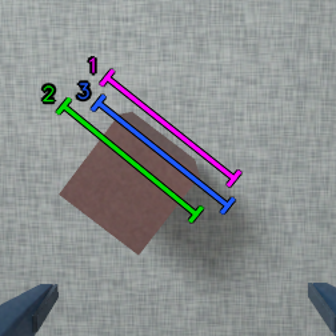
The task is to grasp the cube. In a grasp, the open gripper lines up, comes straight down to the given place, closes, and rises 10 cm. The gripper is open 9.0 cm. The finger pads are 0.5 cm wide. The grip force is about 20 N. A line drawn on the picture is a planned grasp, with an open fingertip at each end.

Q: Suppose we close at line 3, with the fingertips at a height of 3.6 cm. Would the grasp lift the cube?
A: Yes
